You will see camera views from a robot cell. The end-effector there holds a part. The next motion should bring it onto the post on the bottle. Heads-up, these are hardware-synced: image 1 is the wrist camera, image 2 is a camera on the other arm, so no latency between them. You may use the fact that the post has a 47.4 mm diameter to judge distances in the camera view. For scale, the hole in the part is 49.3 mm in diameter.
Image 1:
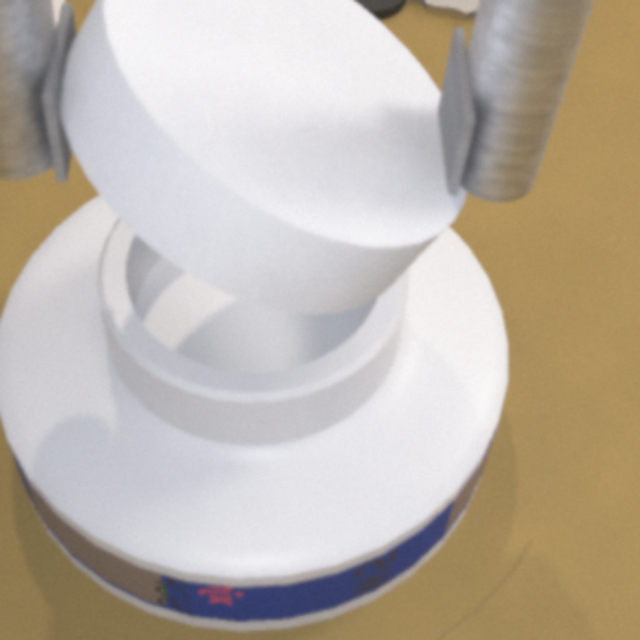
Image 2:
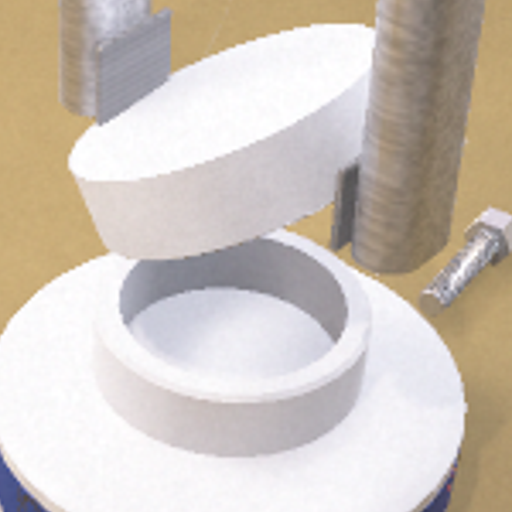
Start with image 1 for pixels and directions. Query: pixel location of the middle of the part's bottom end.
(247, 153)

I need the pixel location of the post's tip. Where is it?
(255, 264)

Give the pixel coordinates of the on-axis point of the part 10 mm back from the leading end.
(284, 103)

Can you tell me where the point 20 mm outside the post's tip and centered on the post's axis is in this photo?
(253, 175)

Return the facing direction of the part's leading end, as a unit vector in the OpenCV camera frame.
[-0.54, 0.59, 0.60]

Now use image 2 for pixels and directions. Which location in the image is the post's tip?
(232, 303)

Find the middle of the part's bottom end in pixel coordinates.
(253, 179)

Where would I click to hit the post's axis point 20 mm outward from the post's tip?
(241, 209)

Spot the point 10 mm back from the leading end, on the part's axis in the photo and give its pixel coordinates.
(231, 123)

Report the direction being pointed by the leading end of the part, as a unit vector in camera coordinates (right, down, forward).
[0.39, 0.82, 0.41]

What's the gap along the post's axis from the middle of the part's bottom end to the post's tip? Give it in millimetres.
25.7 mm

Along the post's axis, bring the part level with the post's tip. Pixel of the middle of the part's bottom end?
(241, 302)

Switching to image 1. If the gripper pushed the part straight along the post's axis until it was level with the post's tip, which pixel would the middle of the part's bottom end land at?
(250, 271)

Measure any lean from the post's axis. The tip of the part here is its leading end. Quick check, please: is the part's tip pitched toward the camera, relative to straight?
Yes

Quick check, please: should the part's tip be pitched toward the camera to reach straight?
No

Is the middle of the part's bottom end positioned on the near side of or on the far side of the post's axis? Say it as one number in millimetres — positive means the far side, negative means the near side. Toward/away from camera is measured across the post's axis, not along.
-1.3

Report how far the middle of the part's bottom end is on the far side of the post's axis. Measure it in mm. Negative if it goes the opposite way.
-1.3

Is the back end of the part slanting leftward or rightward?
It slants rightward.
